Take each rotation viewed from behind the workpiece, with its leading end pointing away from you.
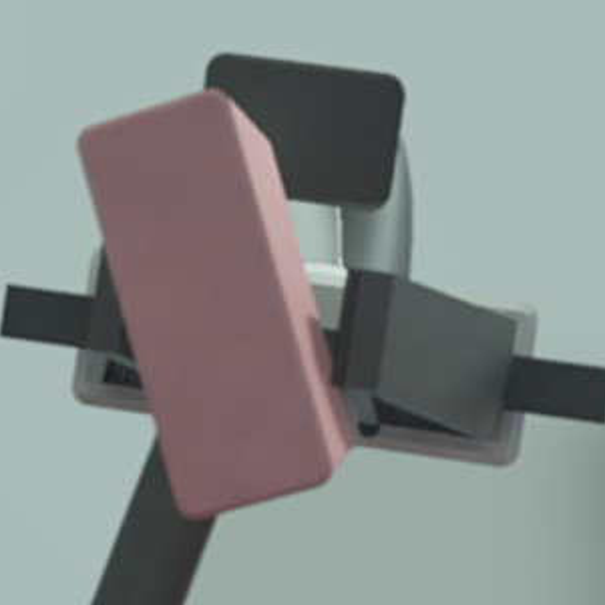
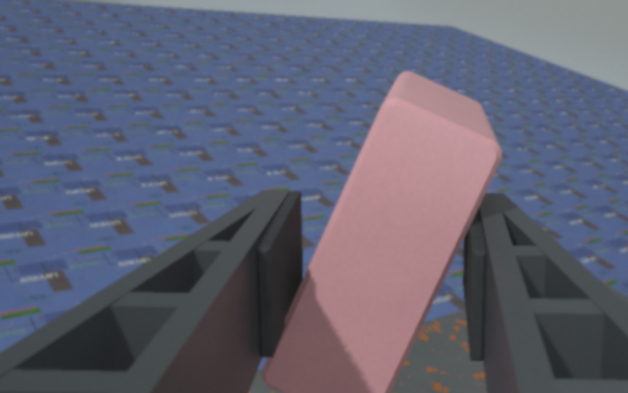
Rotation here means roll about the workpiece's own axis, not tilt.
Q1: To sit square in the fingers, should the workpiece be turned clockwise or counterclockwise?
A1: Counterclockwise
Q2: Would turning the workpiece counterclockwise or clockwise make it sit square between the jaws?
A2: Counterclockwise
